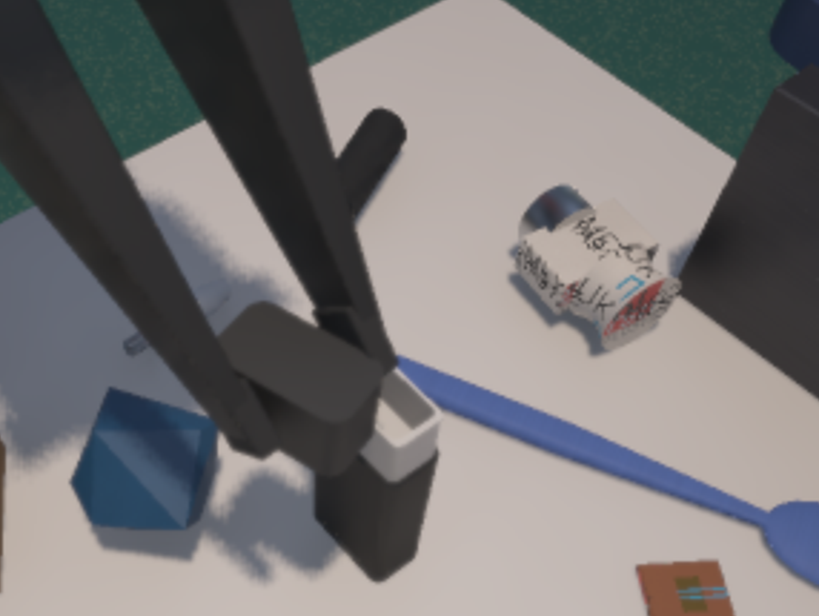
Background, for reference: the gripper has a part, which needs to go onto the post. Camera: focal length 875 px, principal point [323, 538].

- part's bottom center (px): [295, 417]
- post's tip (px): [379, 391]
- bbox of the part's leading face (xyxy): [208, 355, 382, 484]
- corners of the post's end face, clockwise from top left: [315, 367], [363, 336], [446, 415], [397, 450]
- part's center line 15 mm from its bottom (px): [297, 371]
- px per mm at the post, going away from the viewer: 3.7
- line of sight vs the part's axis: 37°
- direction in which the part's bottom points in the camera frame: [-0.05, 0.49, 0.87]
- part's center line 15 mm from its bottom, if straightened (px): [293, 373]

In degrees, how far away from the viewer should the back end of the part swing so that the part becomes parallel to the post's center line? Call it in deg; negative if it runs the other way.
-2

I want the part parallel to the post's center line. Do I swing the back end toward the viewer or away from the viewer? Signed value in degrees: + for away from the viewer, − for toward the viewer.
-2

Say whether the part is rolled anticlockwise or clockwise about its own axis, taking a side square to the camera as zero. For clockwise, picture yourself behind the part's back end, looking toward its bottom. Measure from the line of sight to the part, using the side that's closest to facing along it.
clockwise

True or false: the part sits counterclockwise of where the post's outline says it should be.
True.

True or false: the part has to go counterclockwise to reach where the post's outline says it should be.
False.

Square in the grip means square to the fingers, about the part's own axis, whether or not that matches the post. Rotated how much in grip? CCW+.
+17°

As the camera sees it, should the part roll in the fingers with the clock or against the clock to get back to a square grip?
with the clock

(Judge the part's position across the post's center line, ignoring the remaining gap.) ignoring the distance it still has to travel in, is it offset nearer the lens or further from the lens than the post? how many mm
nearer the lens, 8.4 mm
